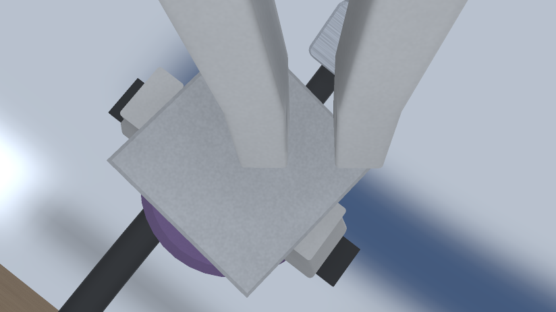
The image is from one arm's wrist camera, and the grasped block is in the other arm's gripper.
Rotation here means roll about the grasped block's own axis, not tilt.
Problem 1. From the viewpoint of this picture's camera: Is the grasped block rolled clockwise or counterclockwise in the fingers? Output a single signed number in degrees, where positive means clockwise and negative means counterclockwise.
+7
